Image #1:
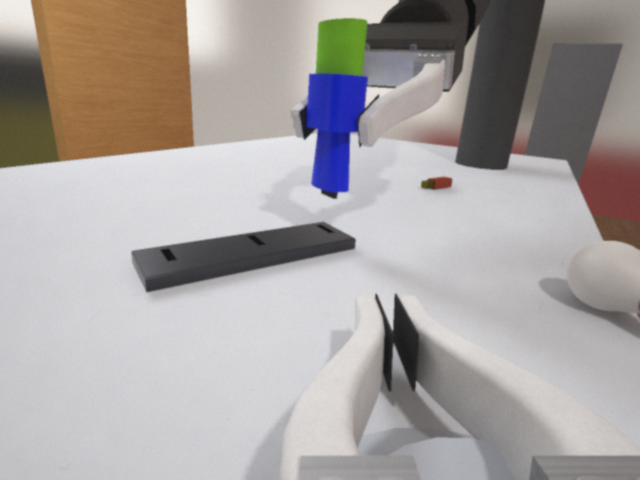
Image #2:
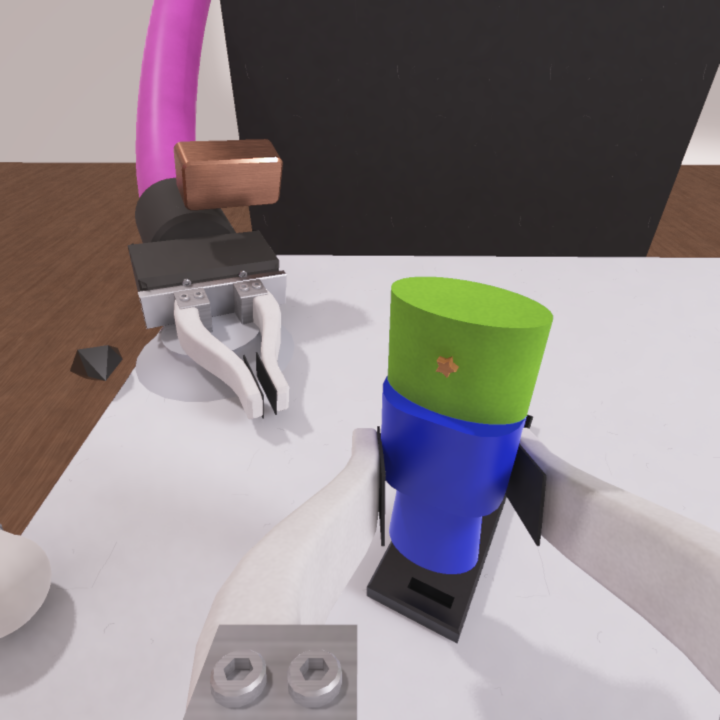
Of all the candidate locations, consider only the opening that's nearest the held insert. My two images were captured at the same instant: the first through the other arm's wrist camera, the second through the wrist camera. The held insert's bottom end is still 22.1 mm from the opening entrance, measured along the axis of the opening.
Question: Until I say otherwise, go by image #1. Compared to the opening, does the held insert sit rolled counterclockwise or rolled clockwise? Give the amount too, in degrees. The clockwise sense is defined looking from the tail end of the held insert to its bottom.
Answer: 0°

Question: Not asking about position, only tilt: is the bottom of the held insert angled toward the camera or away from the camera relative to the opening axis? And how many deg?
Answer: 0°

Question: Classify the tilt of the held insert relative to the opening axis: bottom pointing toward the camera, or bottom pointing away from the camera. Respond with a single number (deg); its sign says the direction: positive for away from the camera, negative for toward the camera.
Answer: 0

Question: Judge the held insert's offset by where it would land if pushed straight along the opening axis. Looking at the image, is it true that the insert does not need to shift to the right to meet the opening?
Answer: Yes

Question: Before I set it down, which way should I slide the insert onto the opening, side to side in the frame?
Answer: Left

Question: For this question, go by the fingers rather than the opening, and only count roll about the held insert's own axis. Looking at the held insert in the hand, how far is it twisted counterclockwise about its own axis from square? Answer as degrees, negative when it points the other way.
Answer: -28

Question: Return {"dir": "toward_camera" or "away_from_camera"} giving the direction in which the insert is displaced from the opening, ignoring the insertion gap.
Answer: {"dir": "toward_camera"}

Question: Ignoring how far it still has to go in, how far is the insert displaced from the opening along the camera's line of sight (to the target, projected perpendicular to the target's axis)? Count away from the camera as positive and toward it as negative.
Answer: -2.4 mm

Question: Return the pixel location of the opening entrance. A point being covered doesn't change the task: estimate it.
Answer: (325, 228)

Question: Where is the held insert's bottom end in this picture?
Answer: (328, 196)

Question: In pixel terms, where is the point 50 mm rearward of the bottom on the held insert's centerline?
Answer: (335, 110)

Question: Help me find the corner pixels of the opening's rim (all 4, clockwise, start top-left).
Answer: (315, 225), (321, 224), (335, 232), (329, 233)

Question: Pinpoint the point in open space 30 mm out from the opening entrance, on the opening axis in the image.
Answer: (328, 182)

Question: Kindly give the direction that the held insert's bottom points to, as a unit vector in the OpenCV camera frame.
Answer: [-0.06, 0.93, 0.37]

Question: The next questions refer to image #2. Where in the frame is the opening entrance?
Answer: (430, 592)

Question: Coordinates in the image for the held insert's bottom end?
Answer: (430, 552)

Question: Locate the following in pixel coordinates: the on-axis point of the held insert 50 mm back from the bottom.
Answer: (446, 444)

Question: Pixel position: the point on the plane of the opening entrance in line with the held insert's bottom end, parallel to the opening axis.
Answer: (425, 587)

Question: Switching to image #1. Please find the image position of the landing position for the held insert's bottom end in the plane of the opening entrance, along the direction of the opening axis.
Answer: (326, 230)
